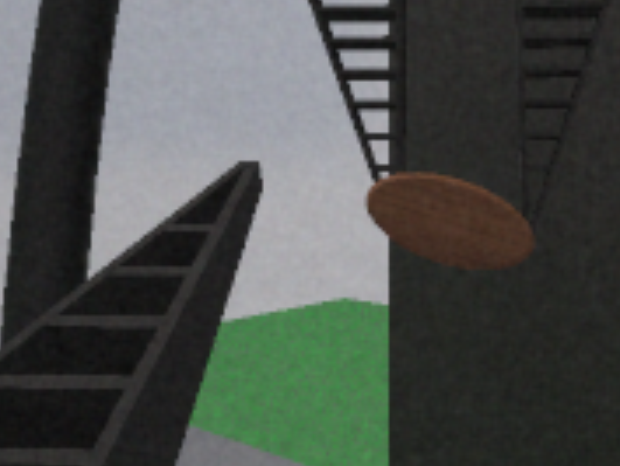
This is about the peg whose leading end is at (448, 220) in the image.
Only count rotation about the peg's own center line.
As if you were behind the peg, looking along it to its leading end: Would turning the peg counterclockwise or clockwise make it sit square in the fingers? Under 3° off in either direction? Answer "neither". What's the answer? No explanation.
Clockwise
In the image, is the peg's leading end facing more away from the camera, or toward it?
Toward
